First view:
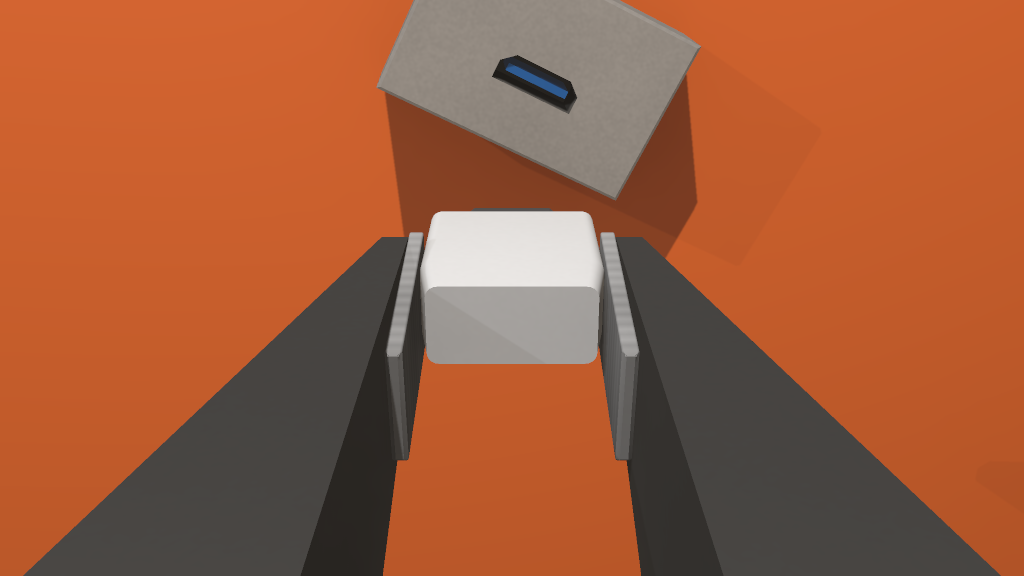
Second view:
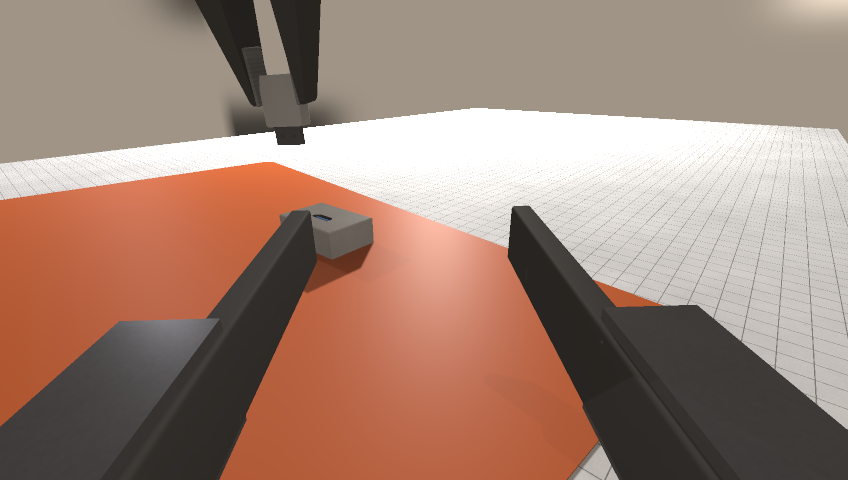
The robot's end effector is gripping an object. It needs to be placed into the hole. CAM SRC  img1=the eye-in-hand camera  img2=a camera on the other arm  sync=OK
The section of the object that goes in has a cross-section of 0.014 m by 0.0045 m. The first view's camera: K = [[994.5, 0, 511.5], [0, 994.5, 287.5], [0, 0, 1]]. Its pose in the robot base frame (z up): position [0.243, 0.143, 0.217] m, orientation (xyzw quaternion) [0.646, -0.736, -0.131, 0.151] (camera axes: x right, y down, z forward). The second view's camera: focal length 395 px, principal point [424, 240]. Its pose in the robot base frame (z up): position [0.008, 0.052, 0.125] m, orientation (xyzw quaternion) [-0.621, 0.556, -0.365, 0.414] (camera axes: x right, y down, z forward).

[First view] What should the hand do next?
Swing the object's rear end 3 deg right, pivoting on its tip. Twist it 26 deg clockwise, as seen from its rear end. Shift the object 0.0065 m right and 0.0103 m up in the image. Then slide it straight in.
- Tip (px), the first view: [511, 223]
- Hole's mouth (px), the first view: [537, 82]
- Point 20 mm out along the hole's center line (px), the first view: [547, 108]
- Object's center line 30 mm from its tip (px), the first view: [511, 316]
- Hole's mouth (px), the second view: [322, 217]
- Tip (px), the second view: [292, 144]
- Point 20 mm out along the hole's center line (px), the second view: [318, 182]
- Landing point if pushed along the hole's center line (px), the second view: [302, 222]
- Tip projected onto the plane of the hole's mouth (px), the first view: [499, 143]
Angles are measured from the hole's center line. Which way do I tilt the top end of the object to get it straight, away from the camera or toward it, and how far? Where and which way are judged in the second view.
Toward the camera, 2 degrees
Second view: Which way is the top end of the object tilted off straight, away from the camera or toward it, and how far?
Away from the camera, 2 degrees
